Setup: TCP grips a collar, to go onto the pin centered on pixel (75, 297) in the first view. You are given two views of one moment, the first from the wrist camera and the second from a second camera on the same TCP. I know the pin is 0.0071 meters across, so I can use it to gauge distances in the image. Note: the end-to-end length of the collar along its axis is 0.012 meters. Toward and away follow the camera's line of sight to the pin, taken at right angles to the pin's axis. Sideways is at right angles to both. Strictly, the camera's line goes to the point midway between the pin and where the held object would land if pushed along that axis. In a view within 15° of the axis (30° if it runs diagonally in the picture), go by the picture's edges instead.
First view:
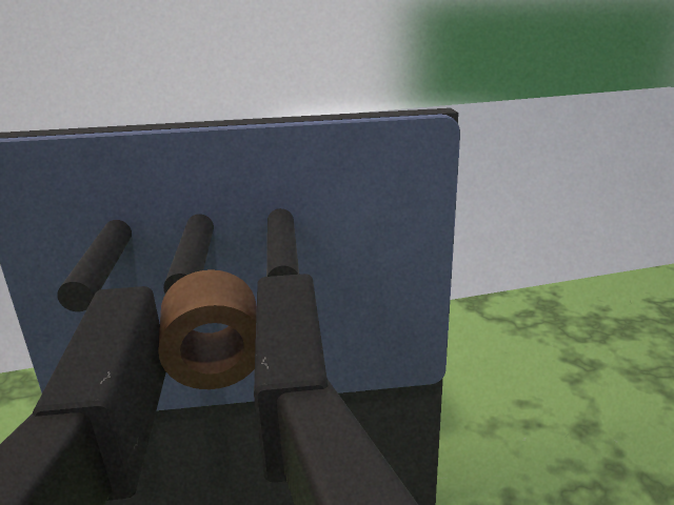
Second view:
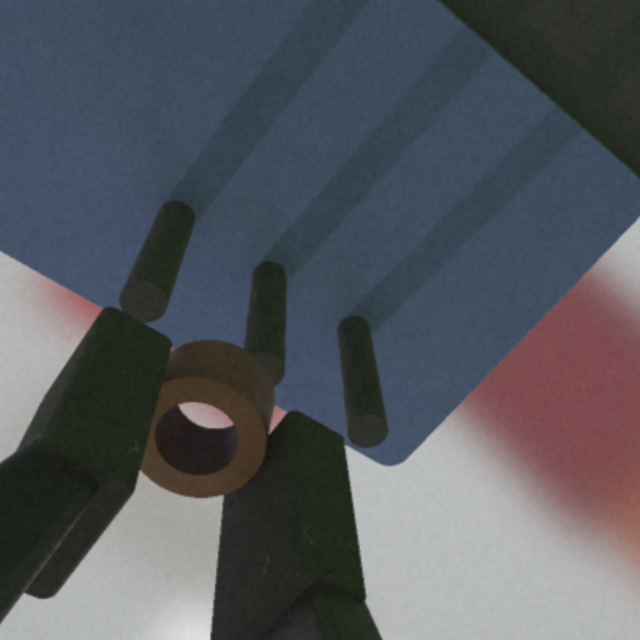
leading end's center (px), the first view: (209, 309)
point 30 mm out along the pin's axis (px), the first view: (15, 388)
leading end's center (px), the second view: (213, 395)
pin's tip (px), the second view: (367, 431)
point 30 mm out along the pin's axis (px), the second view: (386, 564)
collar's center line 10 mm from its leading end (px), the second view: (200, 430)
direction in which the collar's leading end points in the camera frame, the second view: [-0.02, -0.38, 0.93]
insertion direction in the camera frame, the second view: [-0.08, -0.49, 0.87]
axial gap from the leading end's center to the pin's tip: 11.9 mm
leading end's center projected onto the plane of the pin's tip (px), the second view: (220, 353)
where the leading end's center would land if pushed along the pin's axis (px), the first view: (215, 281)
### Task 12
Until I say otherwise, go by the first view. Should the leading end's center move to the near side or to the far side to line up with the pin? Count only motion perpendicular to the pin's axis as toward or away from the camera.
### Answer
far side
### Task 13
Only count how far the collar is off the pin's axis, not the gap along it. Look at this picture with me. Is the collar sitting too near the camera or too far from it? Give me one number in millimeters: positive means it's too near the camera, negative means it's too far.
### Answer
+15.0 mm
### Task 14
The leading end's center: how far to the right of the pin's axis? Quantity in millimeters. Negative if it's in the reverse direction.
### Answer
24.5
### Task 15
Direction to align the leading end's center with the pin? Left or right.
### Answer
left
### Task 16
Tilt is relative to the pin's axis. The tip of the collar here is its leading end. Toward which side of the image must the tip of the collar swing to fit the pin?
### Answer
Right
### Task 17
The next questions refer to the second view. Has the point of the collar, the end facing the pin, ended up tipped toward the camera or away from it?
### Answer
Away from it
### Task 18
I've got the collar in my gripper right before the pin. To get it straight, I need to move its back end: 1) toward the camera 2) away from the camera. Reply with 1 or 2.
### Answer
2
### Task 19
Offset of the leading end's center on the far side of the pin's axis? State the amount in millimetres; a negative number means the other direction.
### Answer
-15.7
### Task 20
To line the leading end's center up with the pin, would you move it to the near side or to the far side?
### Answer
far side
